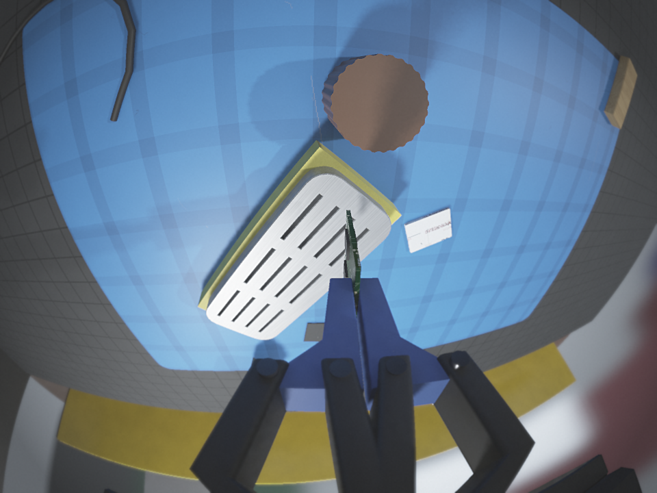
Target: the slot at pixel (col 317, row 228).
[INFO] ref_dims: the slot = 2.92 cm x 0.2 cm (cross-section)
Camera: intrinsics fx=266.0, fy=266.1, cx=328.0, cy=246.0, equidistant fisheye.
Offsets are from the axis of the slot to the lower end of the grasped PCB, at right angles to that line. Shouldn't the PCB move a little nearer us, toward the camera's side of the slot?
No
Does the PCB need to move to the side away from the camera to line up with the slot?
Yes
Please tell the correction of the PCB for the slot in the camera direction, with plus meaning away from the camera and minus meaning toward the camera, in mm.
+1 mm
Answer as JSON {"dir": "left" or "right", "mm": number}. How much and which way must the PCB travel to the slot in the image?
{"dir": "left", "mm": 11}
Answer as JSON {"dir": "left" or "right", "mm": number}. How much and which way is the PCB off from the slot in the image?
{"dir": "right", "mm": 11}
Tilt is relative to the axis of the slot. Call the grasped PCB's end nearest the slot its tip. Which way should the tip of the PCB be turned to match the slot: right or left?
Left
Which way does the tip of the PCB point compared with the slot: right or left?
Right
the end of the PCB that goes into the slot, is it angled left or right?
right
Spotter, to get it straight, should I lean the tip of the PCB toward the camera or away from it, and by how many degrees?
Toward the camera, 9°
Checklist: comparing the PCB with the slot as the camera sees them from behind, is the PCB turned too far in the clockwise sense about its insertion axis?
No
